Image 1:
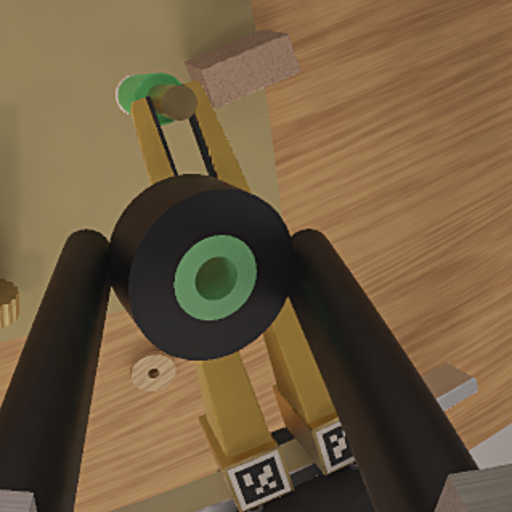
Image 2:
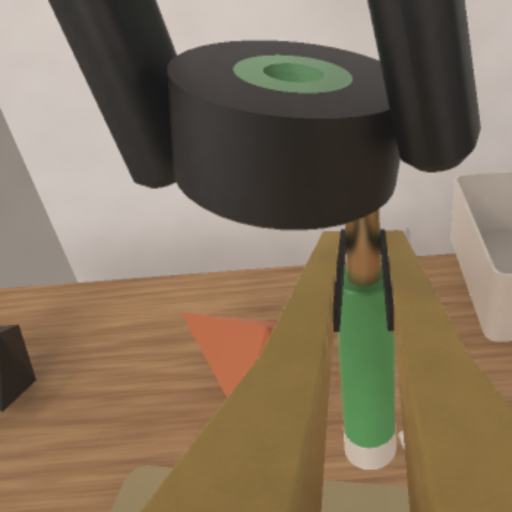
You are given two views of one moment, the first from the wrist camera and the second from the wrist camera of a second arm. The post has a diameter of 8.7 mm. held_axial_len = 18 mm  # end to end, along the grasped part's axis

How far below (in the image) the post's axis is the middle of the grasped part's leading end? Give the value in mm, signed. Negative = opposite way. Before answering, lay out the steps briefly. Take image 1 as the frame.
Leading end at (185, 253), post at (179, 102)
Gap along the axis ≈ 14.1 mm
Pushed straight on, it lands at (173, 237)
Its miss has a component of 134.9 px down in the image
Scale that way ≈ 4.01 px/mm
Offset = 134.9 / 4.01 = 33.6 mm
Answer: 33.6
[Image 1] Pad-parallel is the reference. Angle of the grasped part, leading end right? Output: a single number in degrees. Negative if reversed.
-19
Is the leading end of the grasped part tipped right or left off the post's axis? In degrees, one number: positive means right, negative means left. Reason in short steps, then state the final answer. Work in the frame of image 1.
Leading end at (185, 253)
10 mm back along its center line: (202, 267)
If it were straight, that would be at (194, 266)
The difference has a component of 7.7 px right
At about 4.55 px/mm, that's 7.7 / 4.55 = 1.7 mm
Its rear end leans asin(1.7 / 10) = 10° that way, so its leading end points left
Answer: -10
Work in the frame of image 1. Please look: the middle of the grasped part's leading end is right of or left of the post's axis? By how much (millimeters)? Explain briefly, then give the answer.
Leading end at (185, 253), post at (179, 102)
Gap along the axis ≈ 14.1 mm
Pushed straight on, it lands at (173, 237)
Its miss has a component of 5.3 px left
Scale that way ≈ 3.97 px/mm
Offset = 5.3 / 3.97 = 1.3 mm
Answer: 1.3 mm left
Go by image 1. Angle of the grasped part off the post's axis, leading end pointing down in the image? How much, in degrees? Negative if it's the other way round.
-1
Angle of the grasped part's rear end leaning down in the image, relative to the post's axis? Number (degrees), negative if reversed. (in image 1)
1
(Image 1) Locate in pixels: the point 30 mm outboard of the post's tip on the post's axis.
(209, 108)
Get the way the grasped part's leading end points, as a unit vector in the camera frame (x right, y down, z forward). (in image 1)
[-0.33, -0.23, 0.92]
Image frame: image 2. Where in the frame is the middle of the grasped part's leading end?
(287, 172)
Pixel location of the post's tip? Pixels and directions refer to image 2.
(360, 174)
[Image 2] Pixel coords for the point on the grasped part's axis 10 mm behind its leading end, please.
(291, 117)
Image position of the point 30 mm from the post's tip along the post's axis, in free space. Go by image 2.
(355, 44)
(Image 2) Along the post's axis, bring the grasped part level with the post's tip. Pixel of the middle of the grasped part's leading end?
(294, 243)
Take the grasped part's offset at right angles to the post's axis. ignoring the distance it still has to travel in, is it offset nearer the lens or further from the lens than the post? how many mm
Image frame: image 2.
nearer the lens, 30.5 mm
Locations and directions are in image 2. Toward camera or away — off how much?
30.5 mm toward the camera.
